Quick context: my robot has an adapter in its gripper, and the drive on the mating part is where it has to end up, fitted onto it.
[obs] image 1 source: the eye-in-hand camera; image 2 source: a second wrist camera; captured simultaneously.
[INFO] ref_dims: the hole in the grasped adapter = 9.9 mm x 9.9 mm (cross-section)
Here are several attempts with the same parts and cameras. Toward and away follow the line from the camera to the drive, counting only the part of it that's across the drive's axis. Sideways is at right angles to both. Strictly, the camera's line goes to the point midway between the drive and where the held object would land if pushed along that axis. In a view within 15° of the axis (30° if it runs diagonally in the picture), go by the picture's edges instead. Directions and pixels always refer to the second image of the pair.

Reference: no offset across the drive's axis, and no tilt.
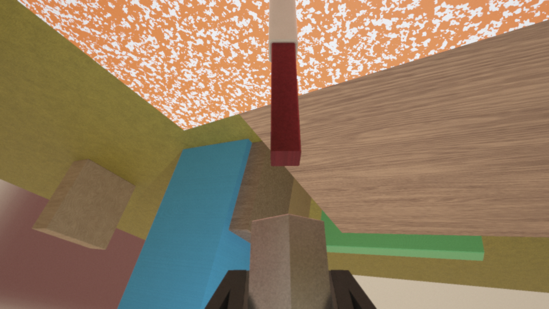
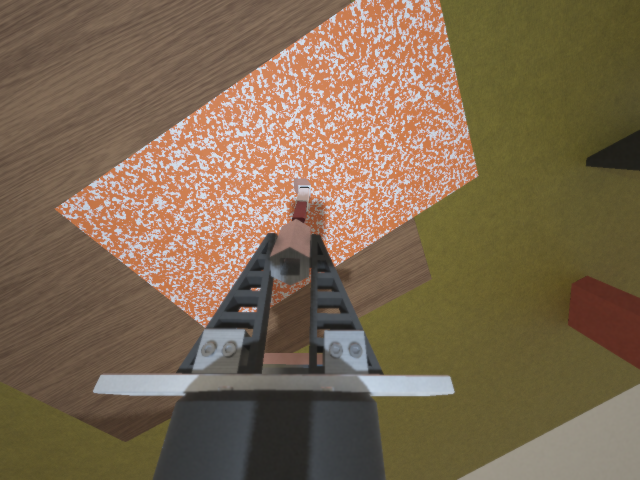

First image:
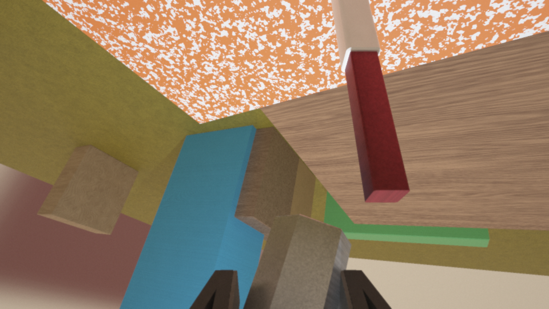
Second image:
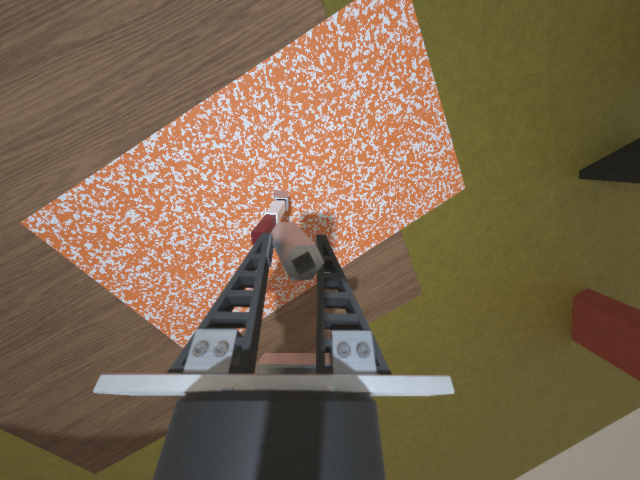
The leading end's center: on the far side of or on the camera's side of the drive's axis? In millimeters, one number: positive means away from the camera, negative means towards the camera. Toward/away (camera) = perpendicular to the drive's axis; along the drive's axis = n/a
-13.7

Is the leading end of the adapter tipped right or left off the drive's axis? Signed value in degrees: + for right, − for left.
-17

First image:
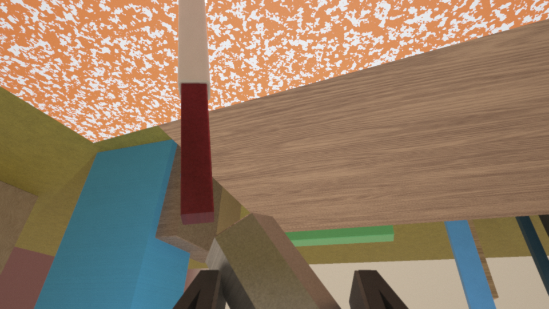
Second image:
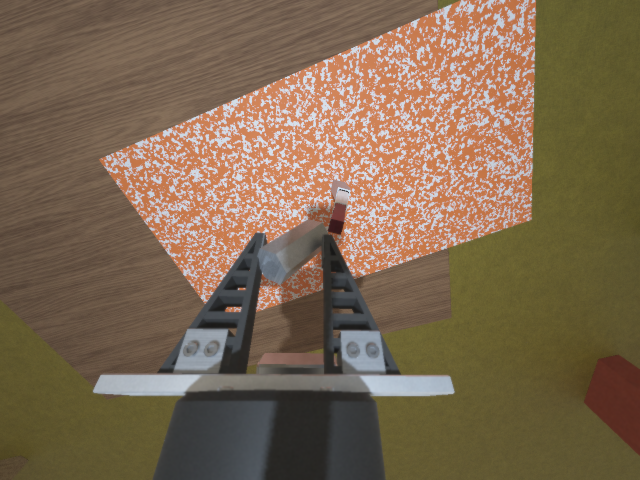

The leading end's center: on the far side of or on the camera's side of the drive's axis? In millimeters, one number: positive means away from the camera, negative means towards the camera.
6.1

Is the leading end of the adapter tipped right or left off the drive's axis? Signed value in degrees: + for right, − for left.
22

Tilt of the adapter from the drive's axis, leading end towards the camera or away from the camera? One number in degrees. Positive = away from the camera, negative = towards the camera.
-15

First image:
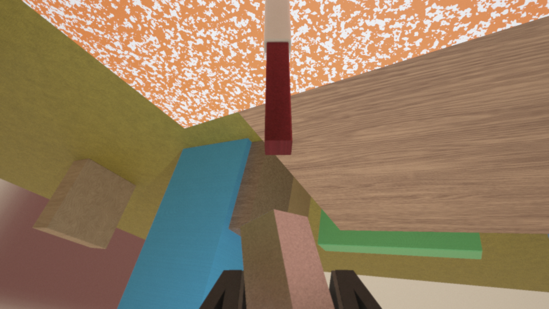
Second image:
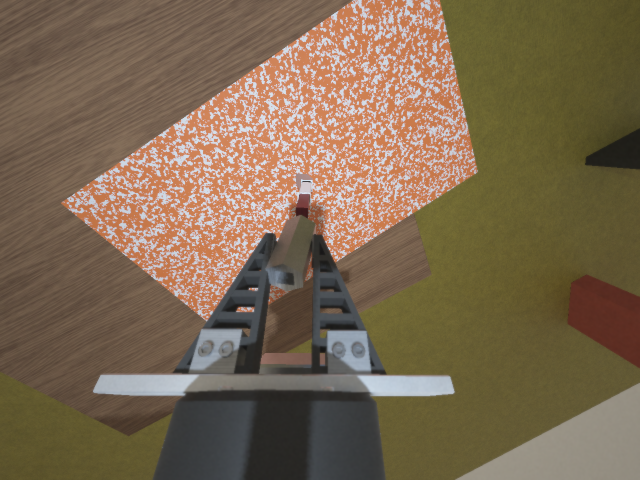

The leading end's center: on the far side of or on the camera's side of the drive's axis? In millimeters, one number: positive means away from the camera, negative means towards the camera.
0.8

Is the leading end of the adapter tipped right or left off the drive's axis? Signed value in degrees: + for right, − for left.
6

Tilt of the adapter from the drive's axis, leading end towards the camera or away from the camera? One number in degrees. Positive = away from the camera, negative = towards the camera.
-19

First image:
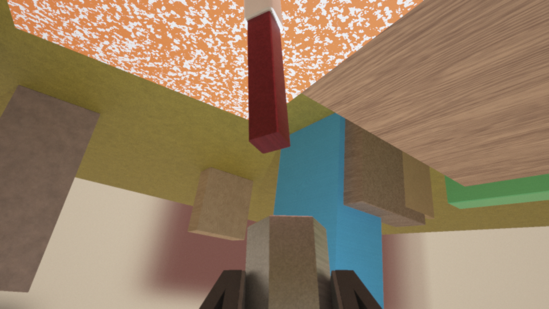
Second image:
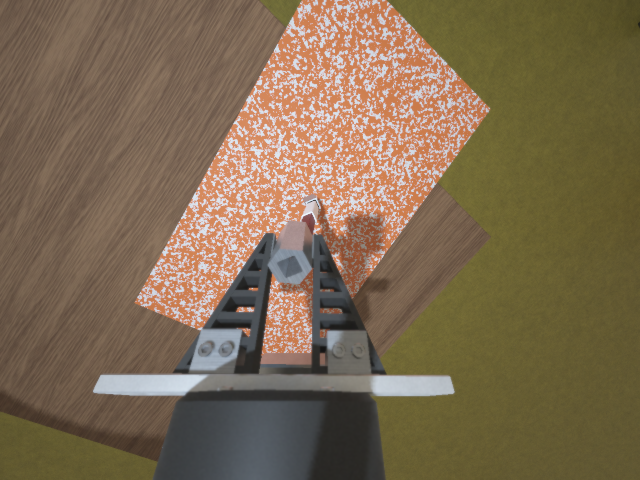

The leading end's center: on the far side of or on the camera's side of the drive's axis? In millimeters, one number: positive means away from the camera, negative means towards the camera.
-6.2

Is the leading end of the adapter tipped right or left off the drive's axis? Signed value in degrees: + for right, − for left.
-4

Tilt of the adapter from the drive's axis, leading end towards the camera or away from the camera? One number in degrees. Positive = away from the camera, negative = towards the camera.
-3

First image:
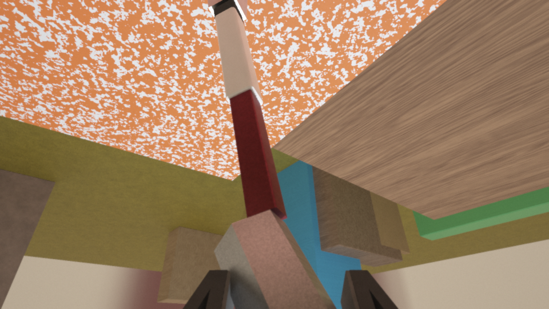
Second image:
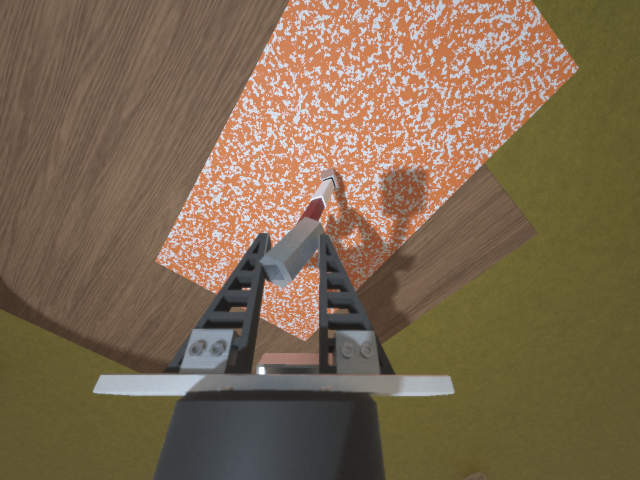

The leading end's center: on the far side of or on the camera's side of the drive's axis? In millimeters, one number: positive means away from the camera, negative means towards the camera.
-2.7

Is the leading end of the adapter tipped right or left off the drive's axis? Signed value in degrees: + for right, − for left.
11

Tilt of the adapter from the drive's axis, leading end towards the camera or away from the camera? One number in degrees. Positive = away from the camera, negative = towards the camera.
-13
